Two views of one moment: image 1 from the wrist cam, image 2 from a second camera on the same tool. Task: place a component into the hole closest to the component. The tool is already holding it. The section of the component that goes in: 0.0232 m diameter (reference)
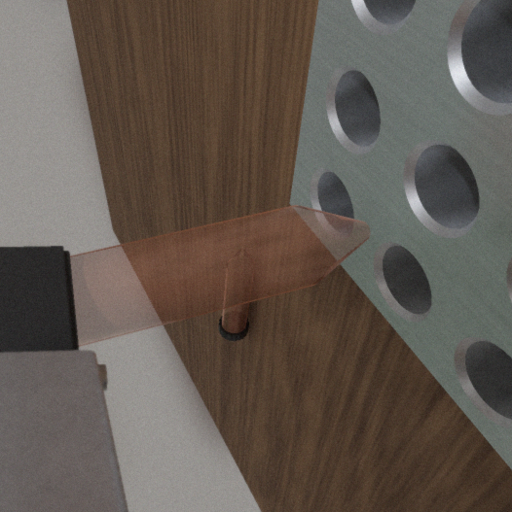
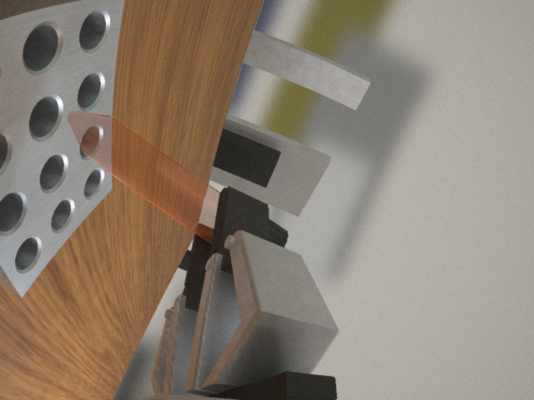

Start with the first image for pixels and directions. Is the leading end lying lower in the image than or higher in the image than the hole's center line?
lower
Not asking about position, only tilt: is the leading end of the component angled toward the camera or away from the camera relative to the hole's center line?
away
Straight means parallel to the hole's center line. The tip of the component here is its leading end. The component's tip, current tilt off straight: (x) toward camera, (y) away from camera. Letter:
y
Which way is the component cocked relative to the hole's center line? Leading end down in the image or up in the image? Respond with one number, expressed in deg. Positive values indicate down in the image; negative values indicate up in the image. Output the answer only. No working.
6
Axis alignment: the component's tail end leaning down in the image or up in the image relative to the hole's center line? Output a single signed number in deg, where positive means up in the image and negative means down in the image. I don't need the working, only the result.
6
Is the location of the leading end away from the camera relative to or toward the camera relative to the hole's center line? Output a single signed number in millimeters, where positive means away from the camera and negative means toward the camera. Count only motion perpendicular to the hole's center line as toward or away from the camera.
7
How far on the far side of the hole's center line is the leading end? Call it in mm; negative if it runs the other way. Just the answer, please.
7
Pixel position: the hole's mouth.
(438, 190)
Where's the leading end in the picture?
(362, 231)
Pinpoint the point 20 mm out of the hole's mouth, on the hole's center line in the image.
(370, 215)
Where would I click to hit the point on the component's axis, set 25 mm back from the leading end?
(287, 249)
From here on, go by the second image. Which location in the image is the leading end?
(71, 115)
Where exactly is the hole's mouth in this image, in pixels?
(46, 118)
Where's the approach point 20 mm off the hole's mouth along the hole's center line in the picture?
(70, 128)
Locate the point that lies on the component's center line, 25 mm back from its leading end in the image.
(103, 139)
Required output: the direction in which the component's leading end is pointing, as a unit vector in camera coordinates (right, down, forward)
[-0.81, -0.56, -0.16]
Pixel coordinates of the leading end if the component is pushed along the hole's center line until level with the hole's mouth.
(47, 105)
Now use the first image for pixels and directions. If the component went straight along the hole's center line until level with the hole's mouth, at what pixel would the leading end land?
(428, 206)
